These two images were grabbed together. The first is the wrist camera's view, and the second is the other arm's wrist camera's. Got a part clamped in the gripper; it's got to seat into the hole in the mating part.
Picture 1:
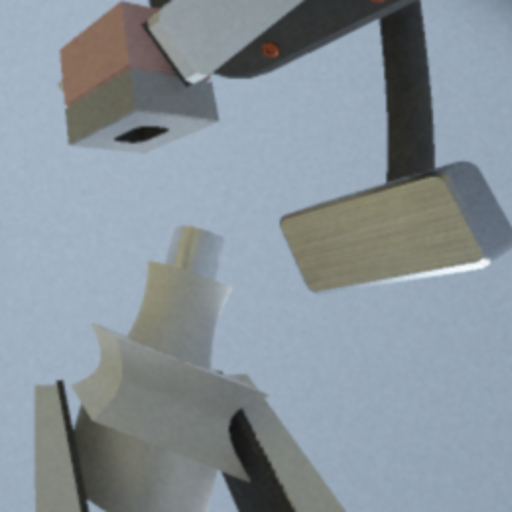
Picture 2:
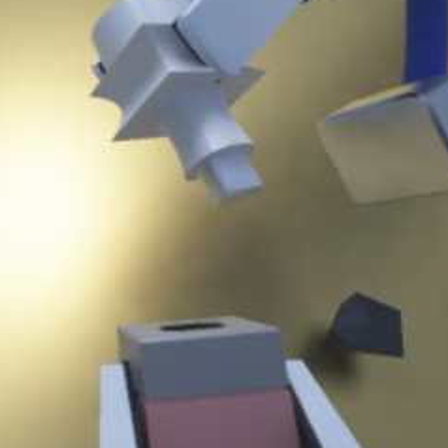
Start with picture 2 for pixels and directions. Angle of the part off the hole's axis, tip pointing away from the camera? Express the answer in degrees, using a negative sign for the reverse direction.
-12

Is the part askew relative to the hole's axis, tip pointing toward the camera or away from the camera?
toward

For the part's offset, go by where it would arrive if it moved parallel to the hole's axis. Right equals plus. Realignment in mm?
-11.5 mm

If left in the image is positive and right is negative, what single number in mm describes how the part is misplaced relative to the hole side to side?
-11.5 mm

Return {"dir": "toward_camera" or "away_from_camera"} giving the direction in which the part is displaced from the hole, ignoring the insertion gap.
{"dir": "away_from_camera"}

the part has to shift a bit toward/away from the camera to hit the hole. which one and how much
toward, 4.5 mm

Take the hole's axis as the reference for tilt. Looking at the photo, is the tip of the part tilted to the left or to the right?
To the right.

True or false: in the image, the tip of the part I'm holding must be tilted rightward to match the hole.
False

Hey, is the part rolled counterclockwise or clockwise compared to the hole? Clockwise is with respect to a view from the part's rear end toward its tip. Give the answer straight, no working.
counterclockwise

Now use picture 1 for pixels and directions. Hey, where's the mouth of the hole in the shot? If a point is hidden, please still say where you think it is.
(140, 134)

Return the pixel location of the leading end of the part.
(199, 232)

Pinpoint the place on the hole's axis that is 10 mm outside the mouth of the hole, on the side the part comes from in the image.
(147, 182)

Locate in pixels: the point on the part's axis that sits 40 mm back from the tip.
(136, 472)

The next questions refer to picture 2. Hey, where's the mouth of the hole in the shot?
(191, 326)

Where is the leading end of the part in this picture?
(239, 196)

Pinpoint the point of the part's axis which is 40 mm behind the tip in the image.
(149, 37)

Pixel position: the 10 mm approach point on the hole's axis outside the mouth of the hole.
(184, 267)

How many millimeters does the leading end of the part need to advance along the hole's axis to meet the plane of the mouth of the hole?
21.9 mm

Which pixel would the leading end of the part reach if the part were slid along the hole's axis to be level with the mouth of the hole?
(257, 320)

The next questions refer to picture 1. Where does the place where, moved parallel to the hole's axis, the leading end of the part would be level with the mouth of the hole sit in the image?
(179, 115)

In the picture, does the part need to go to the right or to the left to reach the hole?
It needs to go to the left.

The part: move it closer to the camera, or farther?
Farther

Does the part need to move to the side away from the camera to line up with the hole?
Yes
